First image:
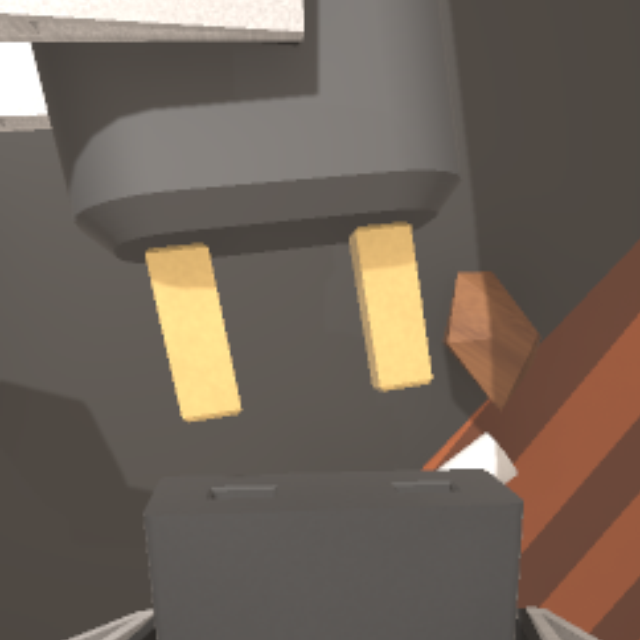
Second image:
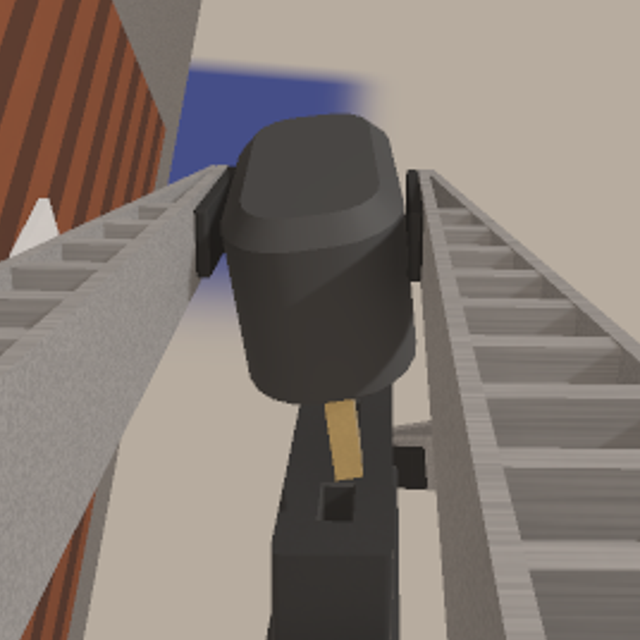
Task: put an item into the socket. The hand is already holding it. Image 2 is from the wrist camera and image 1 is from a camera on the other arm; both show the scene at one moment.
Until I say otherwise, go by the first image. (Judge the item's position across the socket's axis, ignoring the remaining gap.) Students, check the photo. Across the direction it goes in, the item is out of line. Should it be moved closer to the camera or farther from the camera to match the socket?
Farther
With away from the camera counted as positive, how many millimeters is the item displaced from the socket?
-1.1 mm
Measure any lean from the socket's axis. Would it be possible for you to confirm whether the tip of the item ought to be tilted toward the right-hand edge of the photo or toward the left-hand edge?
It ought to be tilted toward the left-hand edge.
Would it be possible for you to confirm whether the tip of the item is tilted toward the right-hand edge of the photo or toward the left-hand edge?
It is tilted toward the right-hand edge.
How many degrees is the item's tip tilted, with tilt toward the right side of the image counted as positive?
9°
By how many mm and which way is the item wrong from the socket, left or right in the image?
2.8 mm left
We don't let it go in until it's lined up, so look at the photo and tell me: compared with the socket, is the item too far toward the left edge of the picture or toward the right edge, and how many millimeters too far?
Toward the left edge, 2.8 mm
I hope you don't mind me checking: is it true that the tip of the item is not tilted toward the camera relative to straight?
No
